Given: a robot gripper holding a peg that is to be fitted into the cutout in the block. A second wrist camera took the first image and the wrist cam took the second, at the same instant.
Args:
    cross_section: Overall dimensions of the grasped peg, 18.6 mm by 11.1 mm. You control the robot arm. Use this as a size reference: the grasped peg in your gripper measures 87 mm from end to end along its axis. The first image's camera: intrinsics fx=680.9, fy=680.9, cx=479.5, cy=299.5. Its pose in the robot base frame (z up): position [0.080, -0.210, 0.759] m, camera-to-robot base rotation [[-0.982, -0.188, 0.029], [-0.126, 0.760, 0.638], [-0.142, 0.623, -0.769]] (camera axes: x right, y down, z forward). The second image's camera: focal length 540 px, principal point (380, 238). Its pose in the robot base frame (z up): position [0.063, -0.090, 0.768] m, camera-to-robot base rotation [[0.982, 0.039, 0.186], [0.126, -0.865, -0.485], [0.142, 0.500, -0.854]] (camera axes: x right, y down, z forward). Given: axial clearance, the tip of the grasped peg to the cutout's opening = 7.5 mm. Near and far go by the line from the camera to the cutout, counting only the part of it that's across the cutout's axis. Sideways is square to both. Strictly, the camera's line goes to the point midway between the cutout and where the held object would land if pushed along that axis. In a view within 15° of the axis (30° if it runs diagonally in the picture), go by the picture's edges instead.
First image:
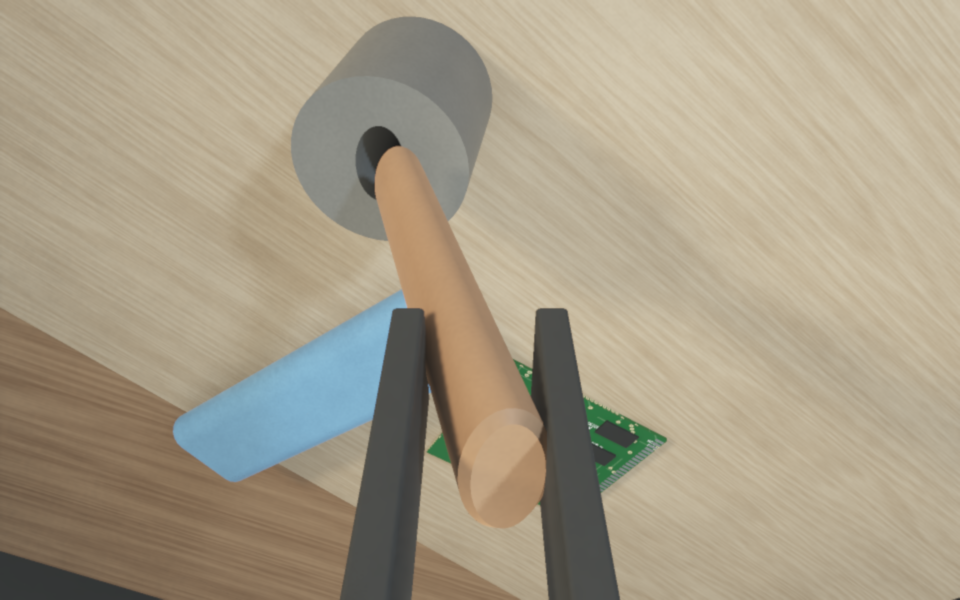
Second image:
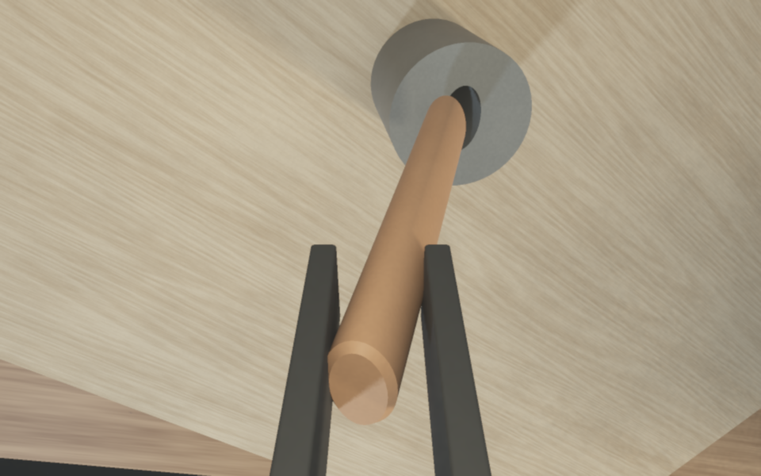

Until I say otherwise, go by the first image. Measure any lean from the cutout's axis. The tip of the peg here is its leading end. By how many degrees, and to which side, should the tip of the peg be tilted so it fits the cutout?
16° to the right
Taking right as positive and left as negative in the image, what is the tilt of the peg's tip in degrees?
-16°
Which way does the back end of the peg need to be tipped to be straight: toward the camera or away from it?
The back end needs to be tipped away from the camera.
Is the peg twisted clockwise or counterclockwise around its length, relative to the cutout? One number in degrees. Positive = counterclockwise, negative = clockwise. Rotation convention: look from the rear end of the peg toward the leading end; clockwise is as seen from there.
+7
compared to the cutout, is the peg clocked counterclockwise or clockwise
counterclockwise
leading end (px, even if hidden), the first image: (400, 185)
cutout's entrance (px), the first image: (380, 164)
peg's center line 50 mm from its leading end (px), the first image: (444, 305)
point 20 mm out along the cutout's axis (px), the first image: (355, 211)
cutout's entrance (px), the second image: (460, 119)
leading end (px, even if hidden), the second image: (445, 126)
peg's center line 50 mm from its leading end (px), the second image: (409, 237)
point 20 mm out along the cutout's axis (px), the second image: (482, 144)
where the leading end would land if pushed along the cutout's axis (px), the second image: (438, 118)
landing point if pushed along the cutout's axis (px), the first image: (407, 169)
